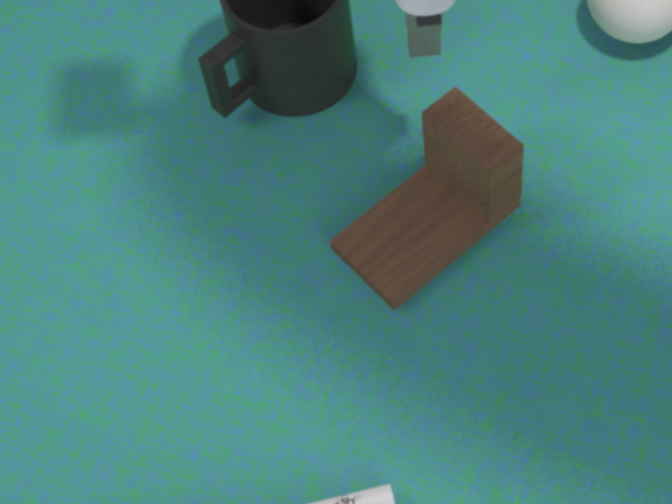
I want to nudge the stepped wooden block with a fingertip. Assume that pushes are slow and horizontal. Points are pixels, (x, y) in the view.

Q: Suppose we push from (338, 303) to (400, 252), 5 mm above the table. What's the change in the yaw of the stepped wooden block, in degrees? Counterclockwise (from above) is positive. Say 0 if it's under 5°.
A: 0
